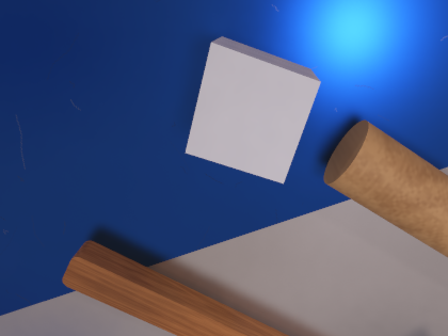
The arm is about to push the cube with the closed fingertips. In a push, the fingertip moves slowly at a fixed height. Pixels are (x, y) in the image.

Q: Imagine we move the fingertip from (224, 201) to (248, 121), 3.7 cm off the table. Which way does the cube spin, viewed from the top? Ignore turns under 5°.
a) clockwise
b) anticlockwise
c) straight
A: c
